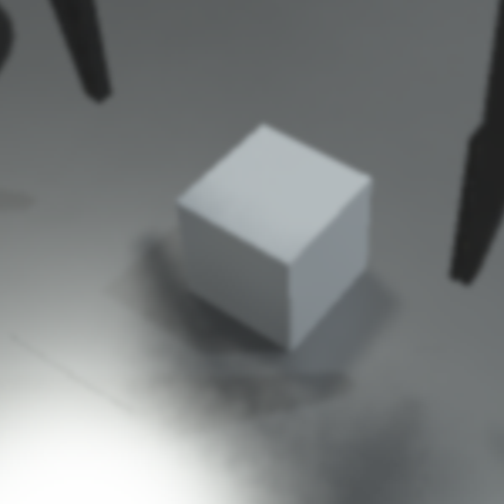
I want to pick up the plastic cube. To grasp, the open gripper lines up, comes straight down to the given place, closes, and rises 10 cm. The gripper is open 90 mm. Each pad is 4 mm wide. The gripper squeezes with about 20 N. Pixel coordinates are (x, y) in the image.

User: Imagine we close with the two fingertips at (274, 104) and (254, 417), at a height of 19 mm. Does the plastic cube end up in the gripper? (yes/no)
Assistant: yes
